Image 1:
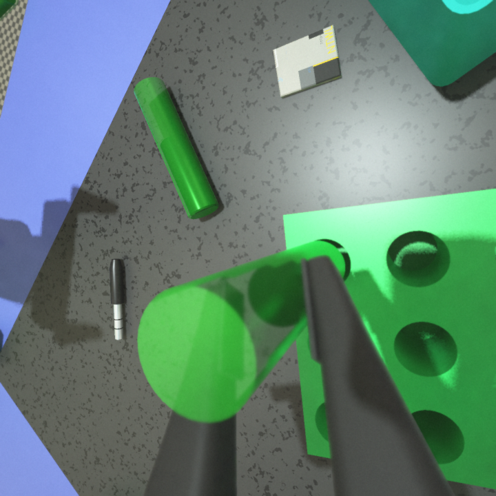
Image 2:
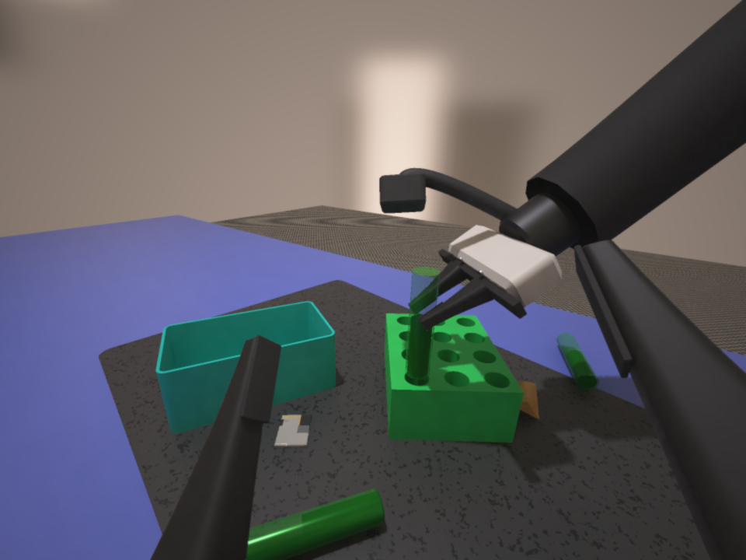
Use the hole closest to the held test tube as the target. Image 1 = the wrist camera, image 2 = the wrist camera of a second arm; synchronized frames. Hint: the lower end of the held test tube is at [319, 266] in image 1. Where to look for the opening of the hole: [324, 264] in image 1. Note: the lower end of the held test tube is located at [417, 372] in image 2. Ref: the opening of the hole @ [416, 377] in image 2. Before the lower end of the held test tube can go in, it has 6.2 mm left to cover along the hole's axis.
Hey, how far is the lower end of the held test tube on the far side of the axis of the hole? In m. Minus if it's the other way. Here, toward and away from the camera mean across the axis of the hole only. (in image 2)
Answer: -0.0011
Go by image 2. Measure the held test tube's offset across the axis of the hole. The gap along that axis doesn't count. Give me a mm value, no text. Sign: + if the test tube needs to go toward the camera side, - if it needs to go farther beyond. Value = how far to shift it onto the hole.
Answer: -1.1
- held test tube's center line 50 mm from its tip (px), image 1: [281, 292]
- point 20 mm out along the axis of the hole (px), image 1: [314, 271]
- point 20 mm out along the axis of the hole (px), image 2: [418, 358]
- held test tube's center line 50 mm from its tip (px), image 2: [421, 322]
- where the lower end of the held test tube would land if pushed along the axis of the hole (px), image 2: [416, 378]
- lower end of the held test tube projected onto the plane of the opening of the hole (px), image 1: [322, 264]
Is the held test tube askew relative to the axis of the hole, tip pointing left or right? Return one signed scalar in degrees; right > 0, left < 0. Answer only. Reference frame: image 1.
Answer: 0
